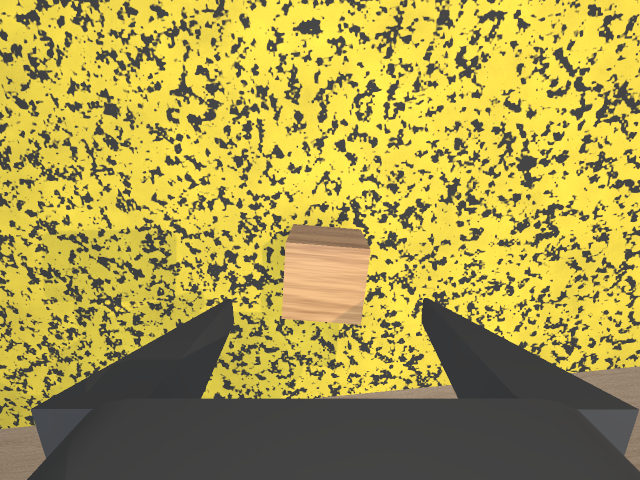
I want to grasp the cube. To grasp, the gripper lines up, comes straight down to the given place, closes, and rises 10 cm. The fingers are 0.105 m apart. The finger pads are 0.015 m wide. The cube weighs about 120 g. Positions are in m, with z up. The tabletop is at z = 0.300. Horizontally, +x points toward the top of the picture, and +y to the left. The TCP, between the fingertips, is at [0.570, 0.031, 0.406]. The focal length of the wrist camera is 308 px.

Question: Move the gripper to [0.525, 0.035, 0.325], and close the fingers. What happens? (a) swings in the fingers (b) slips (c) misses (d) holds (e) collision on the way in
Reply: b

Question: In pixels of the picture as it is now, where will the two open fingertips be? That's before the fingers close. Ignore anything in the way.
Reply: [259, 311] and [383, 310]

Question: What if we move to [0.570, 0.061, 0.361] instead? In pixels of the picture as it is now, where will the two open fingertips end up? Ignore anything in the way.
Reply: [208, 278] and [358, 277]

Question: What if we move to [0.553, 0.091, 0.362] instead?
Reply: [168, 301] and [315, 301]
